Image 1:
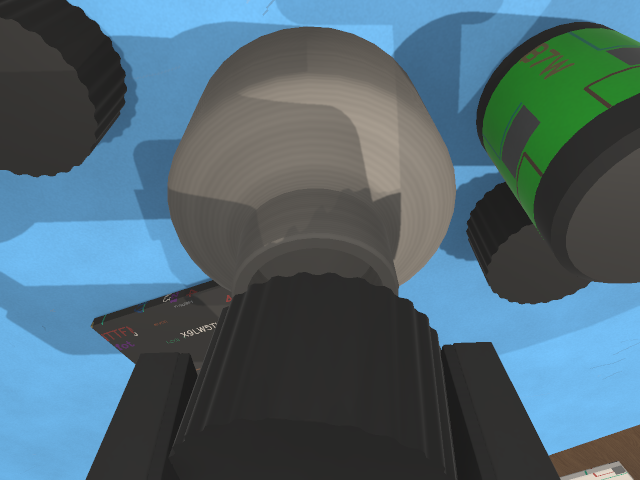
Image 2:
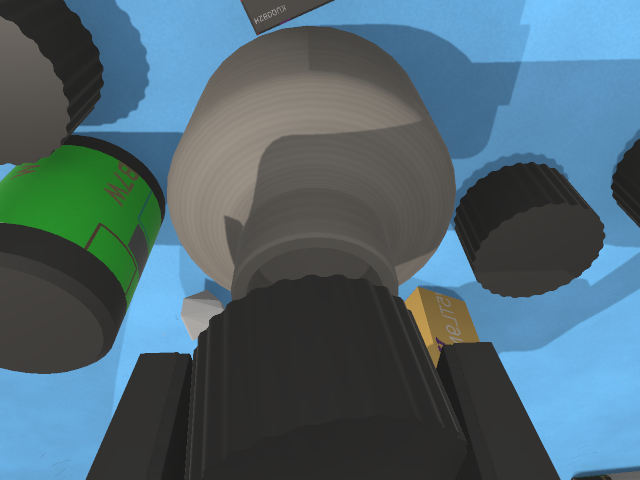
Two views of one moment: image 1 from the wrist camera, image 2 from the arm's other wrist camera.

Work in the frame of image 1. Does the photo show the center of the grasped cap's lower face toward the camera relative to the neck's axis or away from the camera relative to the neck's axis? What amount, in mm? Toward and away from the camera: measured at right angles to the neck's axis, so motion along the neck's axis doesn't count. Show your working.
Image 1: leading end at (325, 351), neck at (315, 299)
Image 2: leading end at (308, 354), neck at (315, 299)
Let g be the gap along the axis, d the offset away from image 1's camera, and s the offset to the right in image 1
s ≈ 1.5 mm
In image 1 it looks 8.8 mm out along the axis: 0.74 g + 0.67 d - 0.01 s = 8.8
In image 2 it looks 9.2 mm out along the axis: 0.74 g - 0.67 d + 0.01 s = 9.2
Solving: g = 12.2 mm, d = -0.3 mm
Answer: Toward, 0.3 mm
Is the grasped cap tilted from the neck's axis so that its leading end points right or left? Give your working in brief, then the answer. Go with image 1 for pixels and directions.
Leading end at (325, 351)
10 mm back along its center line: (319, 407)
If it were straight, that would be at (328, 407)
The difference has a component of 8.8 px left
At about 6.6 px/mm, that's 8.8 / 6.6 = 1.3 mm
Its tail end leans asin(1.3 / 10) = 7° that way, so its leading end points right
Answer: Right
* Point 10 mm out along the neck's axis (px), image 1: (316, 343)
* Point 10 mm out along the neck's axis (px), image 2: (316, 342)
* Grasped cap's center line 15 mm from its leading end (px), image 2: (323, 441)
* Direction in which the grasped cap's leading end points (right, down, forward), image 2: [-0.16, -0.63, 0.76]
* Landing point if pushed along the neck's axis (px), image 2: (307, 300)
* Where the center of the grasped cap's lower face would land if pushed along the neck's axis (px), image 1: (323, 298)
